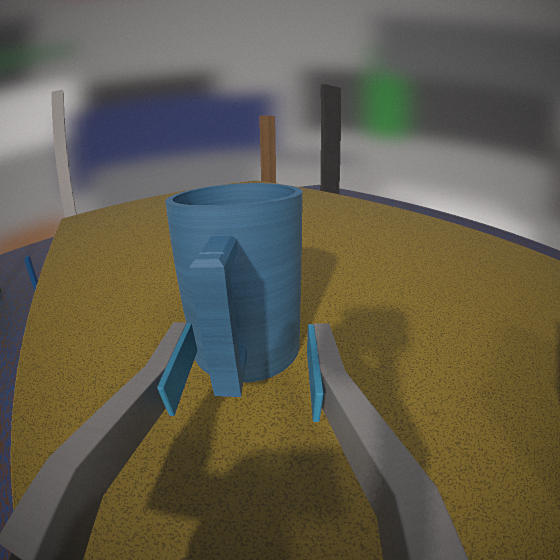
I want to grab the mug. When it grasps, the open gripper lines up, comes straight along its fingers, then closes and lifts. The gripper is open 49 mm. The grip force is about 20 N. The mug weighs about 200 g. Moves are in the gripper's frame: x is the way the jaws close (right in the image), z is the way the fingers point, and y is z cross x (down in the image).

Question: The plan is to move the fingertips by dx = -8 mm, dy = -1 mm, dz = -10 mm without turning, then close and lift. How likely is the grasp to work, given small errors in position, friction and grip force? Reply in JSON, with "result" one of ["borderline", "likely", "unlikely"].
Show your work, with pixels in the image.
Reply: Open fingertips: (170, 349) and (288, 353)
Their height above the table: 43 mm
Way in: clear.
The fingers overlap it by 4 mm from their tips.
Width at the pads: 11 mm
Once gripped, the pads press on it head-on.
Weight: about 200 g
Center of mass: (238, 291)
The pads can hold that.
Answer: {"result": "likely"}
